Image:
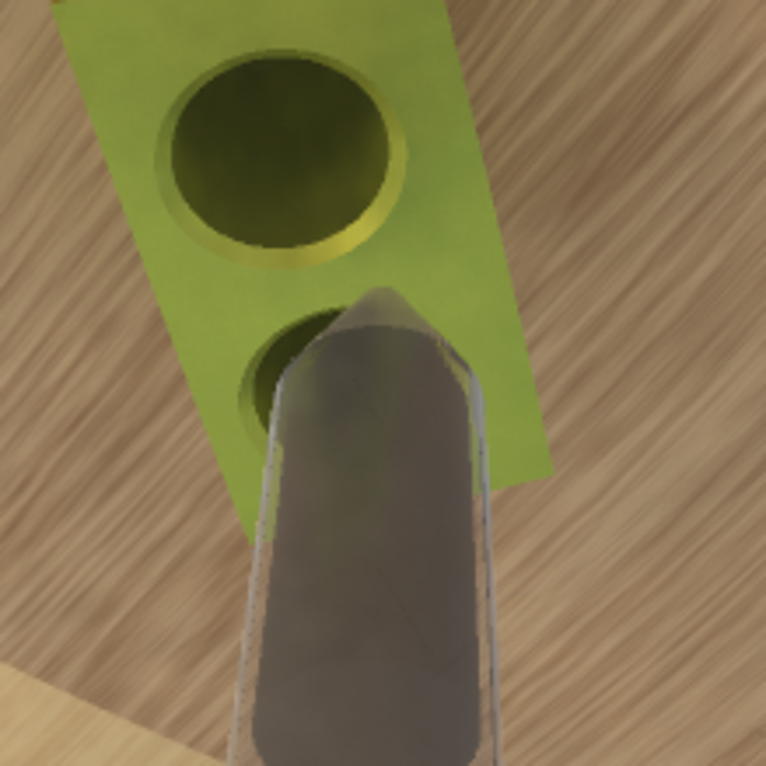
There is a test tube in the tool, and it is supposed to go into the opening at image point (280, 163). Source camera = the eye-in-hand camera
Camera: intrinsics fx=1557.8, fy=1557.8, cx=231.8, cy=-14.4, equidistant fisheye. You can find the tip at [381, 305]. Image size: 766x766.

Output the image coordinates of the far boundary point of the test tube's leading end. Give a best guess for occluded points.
[383, 325]
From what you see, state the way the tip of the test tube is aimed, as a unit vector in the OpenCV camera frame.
[0.10, -0.38, 0.92]
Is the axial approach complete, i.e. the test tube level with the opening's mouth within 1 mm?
No
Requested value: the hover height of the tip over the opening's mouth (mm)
10.6
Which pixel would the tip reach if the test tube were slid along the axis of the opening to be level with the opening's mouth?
[374, 259]
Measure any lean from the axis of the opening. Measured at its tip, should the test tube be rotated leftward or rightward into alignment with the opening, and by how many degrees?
Leftward, 6°
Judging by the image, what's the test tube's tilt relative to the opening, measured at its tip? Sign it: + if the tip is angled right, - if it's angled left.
6°
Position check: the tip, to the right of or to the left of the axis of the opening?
Right
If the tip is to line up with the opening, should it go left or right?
Left
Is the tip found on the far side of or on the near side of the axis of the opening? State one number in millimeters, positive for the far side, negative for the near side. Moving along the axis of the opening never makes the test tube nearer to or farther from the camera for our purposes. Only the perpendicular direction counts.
15.4
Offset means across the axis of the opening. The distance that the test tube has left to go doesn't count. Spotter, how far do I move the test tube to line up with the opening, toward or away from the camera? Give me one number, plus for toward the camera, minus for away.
+15.4 mm
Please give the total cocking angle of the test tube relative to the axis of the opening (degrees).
6
